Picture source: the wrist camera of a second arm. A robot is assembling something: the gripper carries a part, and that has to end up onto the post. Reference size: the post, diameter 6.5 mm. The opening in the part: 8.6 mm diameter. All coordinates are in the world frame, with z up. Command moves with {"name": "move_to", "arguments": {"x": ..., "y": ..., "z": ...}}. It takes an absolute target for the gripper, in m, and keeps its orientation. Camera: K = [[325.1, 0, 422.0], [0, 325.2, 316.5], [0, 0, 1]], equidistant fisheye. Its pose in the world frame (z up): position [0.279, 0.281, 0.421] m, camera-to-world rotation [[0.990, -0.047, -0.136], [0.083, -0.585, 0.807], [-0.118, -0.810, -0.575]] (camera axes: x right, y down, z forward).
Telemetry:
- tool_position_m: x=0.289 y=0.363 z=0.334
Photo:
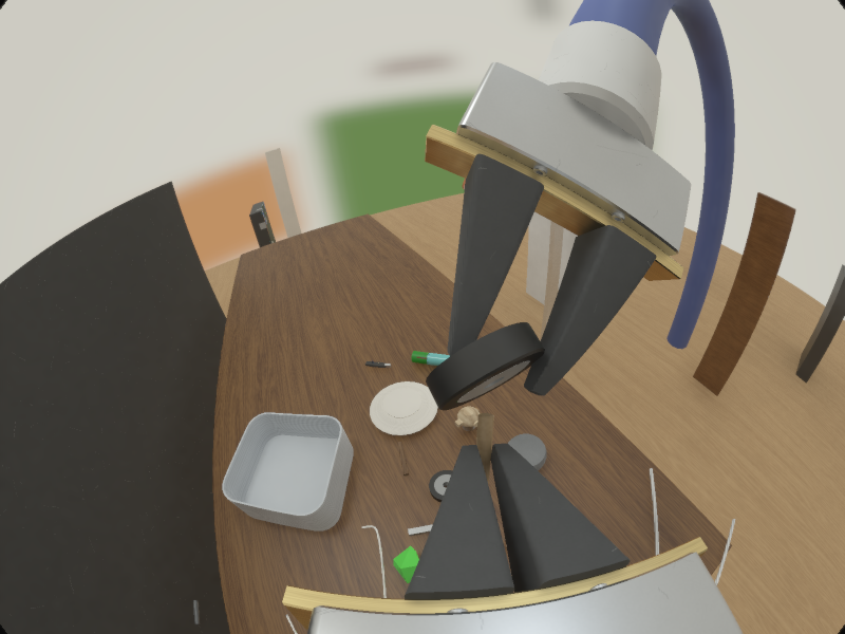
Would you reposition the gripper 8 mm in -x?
{"name": "move_to", "arguments": {"x": 0.281, "y": 0.363, "z": 0.334}}
